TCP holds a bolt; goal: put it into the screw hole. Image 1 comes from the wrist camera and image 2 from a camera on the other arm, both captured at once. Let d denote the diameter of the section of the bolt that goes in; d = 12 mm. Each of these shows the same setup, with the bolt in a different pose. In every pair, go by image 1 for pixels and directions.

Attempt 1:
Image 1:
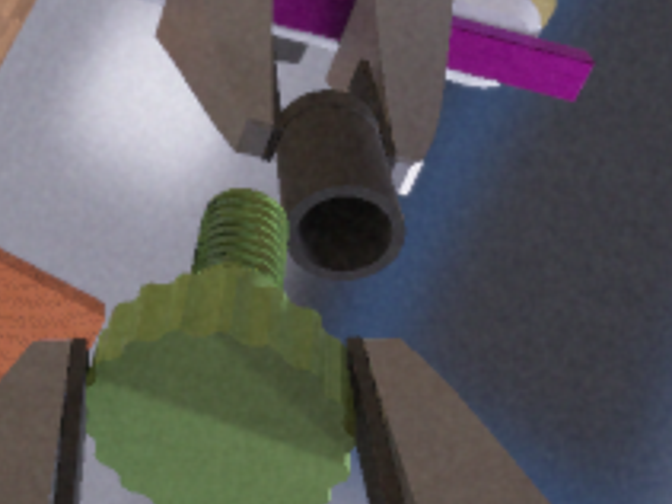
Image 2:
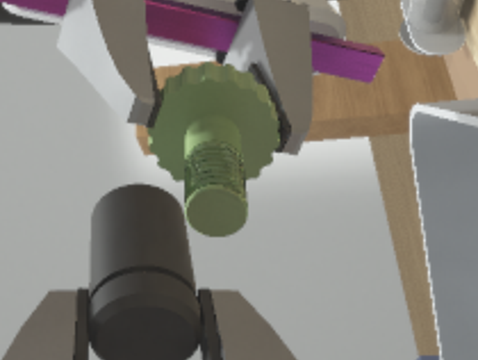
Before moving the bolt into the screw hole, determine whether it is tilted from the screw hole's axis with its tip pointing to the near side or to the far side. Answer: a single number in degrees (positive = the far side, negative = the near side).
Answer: 1

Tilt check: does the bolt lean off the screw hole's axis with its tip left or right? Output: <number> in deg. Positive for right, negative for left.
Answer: 7

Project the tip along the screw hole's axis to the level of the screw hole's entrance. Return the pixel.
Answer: [244, 210]

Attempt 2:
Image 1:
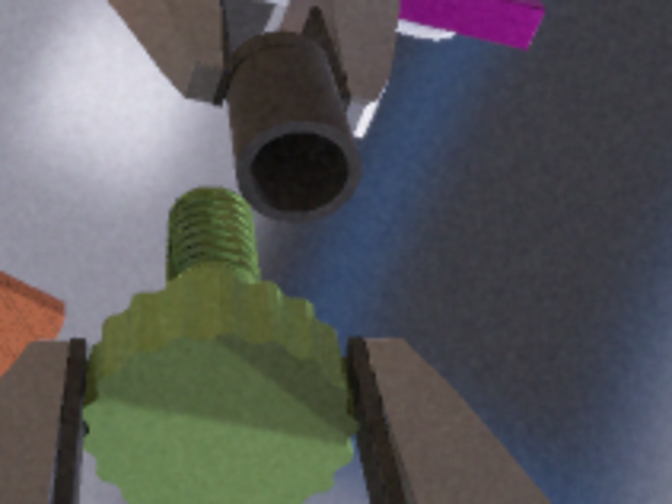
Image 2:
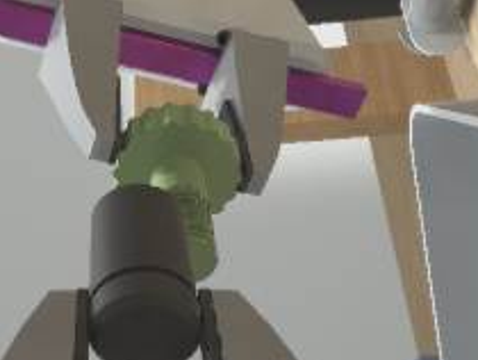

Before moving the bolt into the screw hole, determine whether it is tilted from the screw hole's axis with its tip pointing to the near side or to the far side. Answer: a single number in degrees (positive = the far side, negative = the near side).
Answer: 0

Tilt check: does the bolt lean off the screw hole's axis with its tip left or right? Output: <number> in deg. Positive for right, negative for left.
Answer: 1

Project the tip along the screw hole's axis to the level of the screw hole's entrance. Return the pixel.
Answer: [210, 216]
